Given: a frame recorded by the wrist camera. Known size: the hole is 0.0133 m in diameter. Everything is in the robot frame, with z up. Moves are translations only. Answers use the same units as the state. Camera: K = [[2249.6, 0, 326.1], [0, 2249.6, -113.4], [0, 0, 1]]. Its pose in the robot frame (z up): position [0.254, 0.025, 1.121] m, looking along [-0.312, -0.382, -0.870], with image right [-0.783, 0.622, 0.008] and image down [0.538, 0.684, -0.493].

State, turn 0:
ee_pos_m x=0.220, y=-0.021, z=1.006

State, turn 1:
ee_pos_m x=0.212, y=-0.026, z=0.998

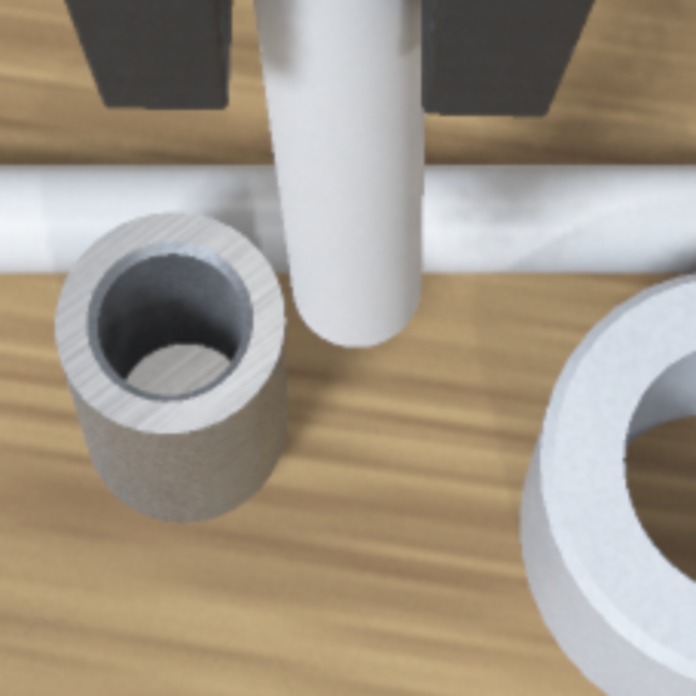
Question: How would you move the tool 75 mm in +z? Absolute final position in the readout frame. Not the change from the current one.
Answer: x=0.212, y=-0.026, z=1.073
